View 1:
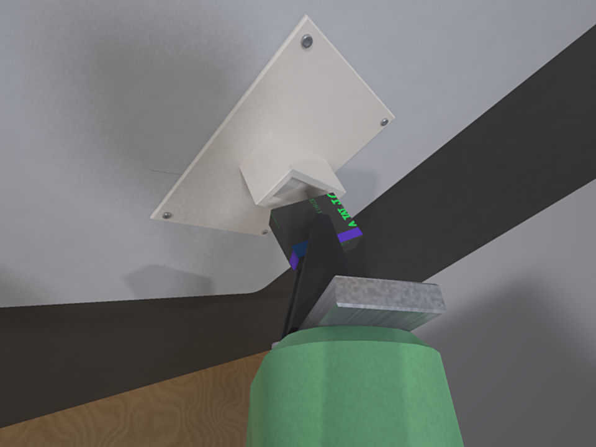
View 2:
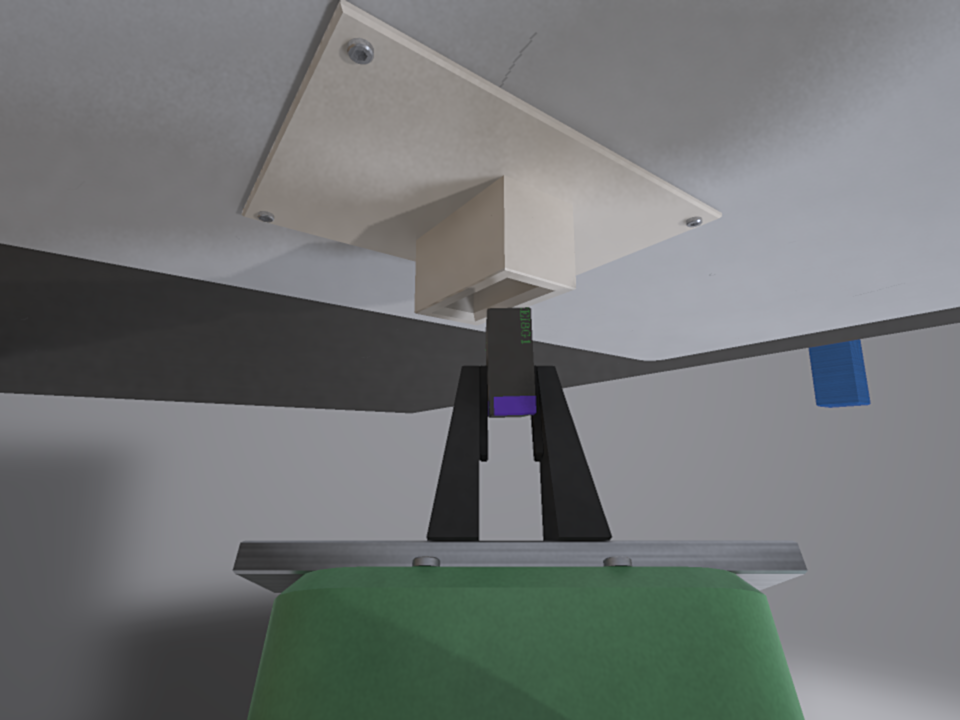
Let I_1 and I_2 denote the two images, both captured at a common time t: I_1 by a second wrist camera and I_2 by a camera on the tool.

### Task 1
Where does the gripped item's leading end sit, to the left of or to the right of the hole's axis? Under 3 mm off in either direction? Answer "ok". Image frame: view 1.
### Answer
left

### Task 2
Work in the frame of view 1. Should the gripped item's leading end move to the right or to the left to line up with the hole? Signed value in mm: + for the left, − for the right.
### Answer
-3.7

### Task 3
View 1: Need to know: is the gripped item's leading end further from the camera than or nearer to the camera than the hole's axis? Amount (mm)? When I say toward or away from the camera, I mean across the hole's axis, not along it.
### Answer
6.9 mm nearer

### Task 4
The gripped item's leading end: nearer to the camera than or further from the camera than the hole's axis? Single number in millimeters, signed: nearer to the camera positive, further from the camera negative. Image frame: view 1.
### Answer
6.9

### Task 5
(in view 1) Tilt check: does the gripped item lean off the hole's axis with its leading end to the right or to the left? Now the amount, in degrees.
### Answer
4° left

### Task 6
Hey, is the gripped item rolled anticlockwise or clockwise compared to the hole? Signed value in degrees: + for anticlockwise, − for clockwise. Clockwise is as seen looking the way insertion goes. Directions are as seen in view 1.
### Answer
36

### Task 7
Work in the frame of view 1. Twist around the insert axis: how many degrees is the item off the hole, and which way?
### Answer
36°, counterclockwise
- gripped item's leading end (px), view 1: x=300, y=207
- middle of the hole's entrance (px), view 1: x=305, y=198
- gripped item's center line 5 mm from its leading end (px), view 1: x=306, y=215
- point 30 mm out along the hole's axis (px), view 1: x=333, y=250
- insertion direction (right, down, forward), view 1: [-0.40, -0.79, 0.46]
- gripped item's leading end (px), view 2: x=505, y=321
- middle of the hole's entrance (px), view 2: x=488, y=302
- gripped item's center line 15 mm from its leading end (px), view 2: x=507, y=376
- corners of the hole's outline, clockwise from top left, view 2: x=440, y=312, x=508, y=281, x=544, y=291, x=473, y=319
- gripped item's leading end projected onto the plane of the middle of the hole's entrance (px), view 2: x=505, y=295
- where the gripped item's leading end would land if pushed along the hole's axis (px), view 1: x=294, y=195

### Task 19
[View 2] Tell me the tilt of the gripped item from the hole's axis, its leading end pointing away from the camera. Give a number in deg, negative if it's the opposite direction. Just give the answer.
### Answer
-3
